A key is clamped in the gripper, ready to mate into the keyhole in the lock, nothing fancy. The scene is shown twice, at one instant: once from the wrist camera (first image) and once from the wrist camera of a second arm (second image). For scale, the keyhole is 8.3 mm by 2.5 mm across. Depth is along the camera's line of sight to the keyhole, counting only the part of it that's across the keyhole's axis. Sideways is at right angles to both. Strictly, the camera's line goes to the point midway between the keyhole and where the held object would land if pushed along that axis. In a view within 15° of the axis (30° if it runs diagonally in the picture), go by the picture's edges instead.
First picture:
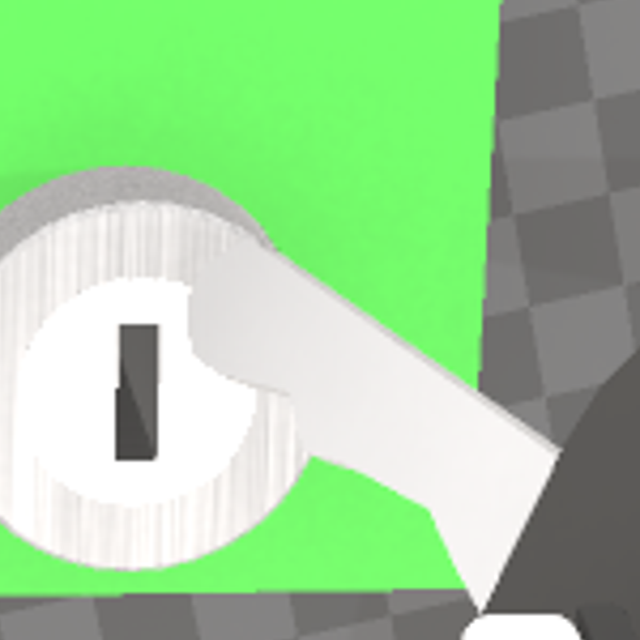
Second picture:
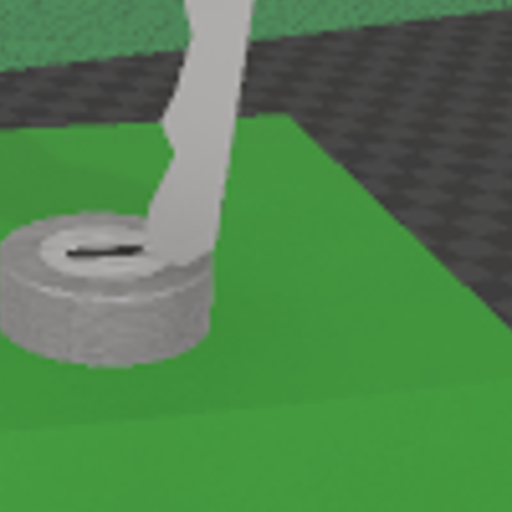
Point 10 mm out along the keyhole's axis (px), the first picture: [164, 467]
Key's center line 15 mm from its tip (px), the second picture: [192, 137]
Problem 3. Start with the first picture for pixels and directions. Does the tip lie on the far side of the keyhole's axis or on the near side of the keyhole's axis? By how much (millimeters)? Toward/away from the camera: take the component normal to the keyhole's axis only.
4.2 mm to the near side
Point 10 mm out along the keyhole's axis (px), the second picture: [108, 163]
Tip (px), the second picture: [174, 258]
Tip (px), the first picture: [209, 289]
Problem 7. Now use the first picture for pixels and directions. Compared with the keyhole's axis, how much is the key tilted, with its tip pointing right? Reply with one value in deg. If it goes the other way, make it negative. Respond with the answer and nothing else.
-12
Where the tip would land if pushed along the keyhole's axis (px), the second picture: [174, 262]
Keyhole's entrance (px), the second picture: [105, 252]
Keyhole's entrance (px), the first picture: [137, 392]
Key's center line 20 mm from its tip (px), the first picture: [381, 428]
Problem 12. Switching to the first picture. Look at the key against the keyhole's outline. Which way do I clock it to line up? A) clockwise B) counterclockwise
B
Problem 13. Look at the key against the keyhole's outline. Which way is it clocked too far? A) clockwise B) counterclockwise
A
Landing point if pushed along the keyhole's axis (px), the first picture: [207, 286]
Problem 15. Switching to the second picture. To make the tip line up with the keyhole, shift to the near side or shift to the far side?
Far side
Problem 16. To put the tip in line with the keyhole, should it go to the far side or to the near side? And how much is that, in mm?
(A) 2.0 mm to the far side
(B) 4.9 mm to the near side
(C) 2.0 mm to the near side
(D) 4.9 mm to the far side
A
